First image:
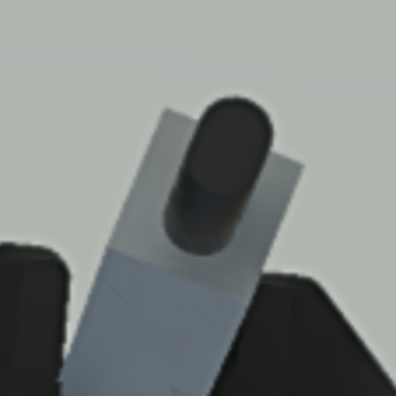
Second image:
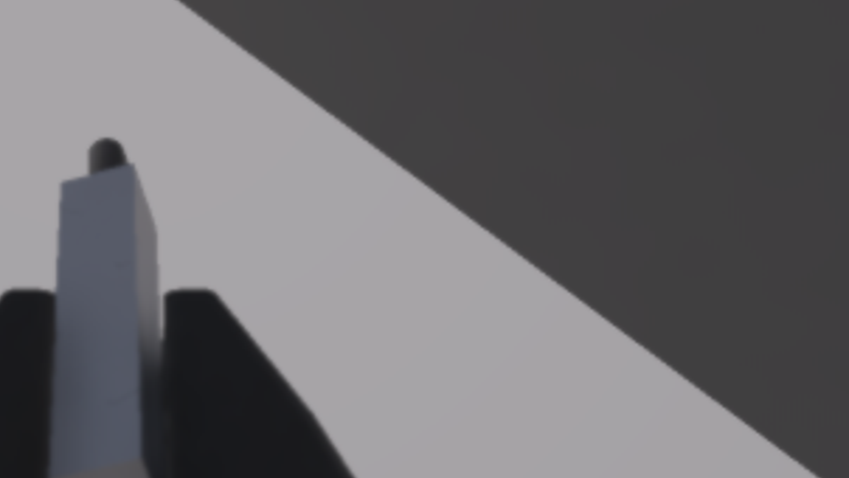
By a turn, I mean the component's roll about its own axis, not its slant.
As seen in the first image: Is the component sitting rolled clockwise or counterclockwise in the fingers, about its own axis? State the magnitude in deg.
17 deg clockwise
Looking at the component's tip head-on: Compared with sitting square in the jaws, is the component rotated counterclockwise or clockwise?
Clockwise
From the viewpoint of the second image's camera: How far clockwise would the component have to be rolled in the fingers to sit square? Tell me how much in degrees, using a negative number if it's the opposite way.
17
